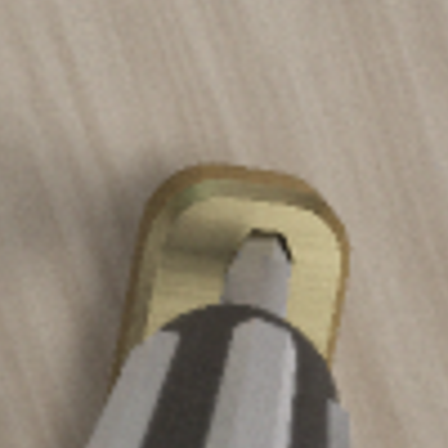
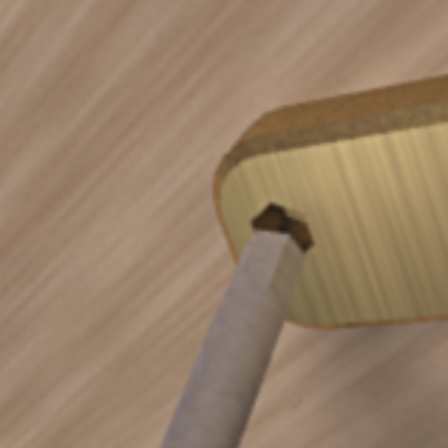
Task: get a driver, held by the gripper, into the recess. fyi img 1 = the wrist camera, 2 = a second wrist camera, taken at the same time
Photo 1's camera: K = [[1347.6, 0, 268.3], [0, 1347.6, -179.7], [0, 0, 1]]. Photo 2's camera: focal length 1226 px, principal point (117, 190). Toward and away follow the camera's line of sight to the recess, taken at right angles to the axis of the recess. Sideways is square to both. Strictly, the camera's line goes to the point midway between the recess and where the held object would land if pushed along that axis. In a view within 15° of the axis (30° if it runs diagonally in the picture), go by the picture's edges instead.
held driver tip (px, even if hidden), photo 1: (261, 264)
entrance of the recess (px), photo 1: (263, 258)
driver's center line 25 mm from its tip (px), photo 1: (249, 322)
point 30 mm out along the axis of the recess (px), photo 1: (310, 341)
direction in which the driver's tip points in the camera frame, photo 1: [0.05, 0.06, 1.00]
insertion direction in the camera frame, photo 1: [-0.19, 0.00, 0.98]
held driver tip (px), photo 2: (276, 249)
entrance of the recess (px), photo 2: (282, 232)
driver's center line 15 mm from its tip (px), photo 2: (242, 336)
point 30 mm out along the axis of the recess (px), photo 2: (190, 363)
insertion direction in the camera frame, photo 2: [0.45, -0.46, 0.77]
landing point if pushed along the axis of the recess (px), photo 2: (284, 238)
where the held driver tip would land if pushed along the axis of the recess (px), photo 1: (257, 257)
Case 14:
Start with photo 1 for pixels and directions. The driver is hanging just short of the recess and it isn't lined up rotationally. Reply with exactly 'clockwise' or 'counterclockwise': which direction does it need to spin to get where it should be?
clockwise
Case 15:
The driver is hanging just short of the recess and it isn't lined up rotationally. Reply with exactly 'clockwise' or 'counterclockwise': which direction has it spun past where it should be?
counterclockwise
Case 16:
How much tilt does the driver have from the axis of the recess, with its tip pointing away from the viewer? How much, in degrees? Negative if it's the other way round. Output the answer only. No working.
9.7
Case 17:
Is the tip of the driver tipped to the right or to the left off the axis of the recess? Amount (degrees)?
right, 10.3 degrees
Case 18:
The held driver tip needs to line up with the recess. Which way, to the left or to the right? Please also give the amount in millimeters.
right, 1 mm
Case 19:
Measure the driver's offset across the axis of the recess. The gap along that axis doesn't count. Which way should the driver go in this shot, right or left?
It should go right.
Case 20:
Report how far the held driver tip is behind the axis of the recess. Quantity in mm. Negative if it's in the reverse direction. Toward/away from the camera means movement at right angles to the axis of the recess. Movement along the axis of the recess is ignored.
-1
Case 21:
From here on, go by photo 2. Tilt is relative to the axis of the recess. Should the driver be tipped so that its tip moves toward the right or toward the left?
Its tip should move toward the right.
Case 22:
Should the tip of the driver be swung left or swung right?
It should be swung right.
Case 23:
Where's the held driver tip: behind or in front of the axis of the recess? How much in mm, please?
behind, 1 mm
